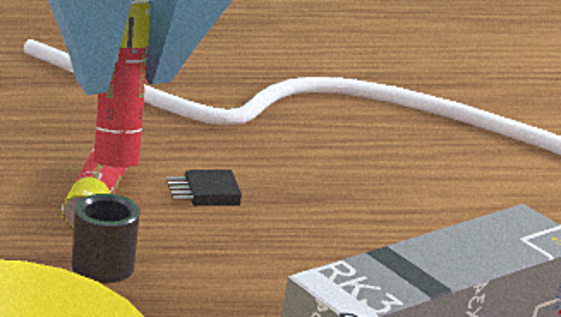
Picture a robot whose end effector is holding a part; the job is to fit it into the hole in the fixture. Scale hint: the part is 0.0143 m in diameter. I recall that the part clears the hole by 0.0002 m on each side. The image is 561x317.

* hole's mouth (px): [107, 208]
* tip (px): [116, 162]
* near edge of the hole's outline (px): [106, 219]
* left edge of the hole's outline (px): [84, 207]
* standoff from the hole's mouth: 16 mm
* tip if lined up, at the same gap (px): [111, 163]
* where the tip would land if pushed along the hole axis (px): [112, 208]
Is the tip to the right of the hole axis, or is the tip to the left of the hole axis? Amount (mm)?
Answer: right, 2 mm
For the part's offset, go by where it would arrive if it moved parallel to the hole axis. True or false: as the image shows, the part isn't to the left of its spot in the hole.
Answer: True
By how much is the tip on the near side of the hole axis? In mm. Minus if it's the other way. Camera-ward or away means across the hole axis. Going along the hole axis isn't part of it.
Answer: 0
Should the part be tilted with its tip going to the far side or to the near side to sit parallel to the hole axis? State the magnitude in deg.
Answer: far side, 15.2 degrees
